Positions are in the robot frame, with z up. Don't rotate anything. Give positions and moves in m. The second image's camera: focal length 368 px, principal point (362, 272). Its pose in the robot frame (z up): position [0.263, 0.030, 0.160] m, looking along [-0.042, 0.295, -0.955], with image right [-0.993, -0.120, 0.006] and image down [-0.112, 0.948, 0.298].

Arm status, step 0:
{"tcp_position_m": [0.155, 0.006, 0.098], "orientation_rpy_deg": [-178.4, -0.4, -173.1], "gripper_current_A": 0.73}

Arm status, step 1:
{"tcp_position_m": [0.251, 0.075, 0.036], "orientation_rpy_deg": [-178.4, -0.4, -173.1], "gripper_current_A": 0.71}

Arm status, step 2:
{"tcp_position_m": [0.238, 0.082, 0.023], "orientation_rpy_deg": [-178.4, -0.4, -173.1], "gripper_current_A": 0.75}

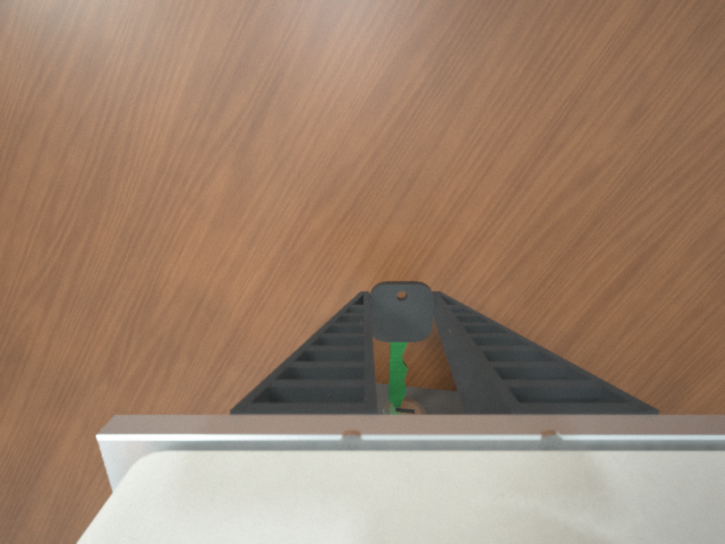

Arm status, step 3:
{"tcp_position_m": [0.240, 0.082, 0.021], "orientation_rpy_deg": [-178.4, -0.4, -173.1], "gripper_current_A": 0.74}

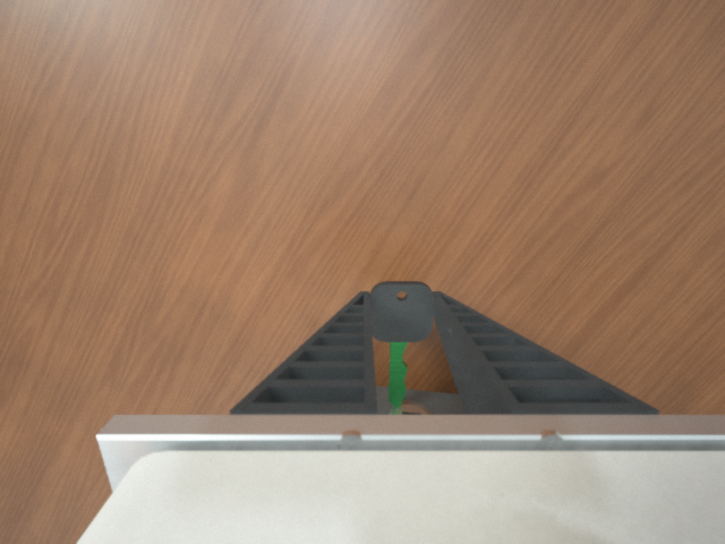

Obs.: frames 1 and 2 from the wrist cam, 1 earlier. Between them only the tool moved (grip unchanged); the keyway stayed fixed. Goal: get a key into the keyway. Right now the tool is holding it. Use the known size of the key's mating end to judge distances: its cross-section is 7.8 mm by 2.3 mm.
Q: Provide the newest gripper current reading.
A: 0.74 A
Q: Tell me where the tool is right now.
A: [0.240, 0.082, 0.021]
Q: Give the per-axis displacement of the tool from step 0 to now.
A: [0.085, 0.076, -0.077]
